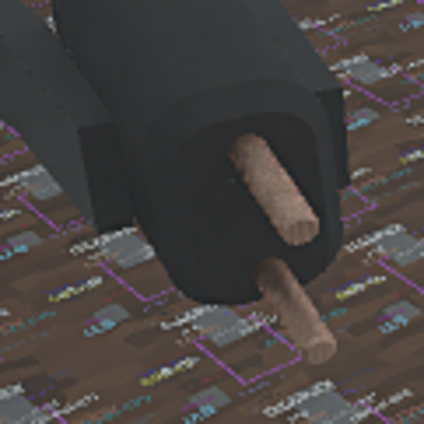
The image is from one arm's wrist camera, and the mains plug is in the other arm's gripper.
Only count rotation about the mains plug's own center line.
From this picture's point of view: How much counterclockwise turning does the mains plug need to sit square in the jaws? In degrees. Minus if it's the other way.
-4
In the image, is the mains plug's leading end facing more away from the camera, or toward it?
Toward
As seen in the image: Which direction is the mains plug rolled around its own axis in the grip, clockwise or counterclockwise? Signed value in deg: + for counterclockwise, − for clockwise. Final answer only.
+4
